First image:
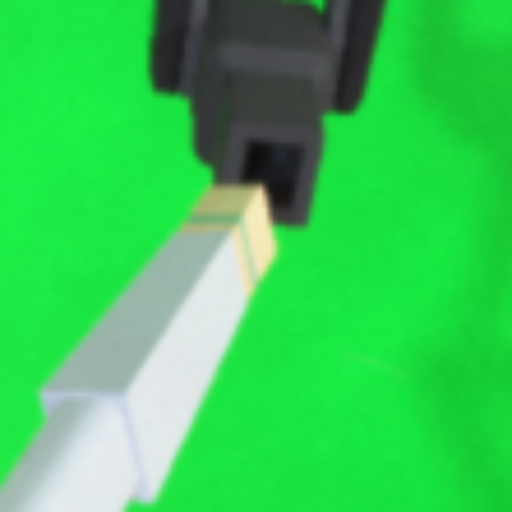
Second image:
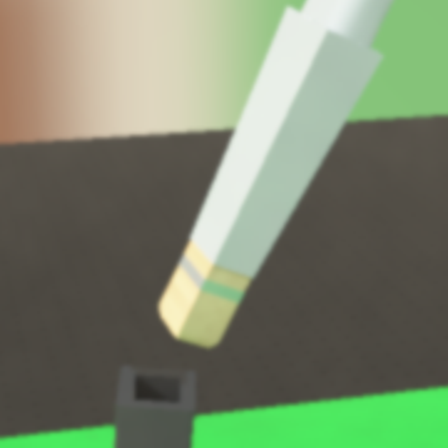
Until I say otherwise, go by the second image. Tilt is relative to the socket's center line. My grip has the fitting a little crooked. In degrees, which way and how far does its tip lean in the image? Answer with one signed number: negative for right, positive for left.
21°
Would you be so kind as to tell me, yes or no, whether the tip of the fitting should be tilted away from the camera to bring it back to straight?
Yes
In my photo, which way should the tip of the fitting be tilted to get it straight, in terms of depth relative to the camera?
Away from the camera
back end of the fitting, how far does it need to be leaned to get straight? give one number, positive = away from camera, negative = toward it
-4°
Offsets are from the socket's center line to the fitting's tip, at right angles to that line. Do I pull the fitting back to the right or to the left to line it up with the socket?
left
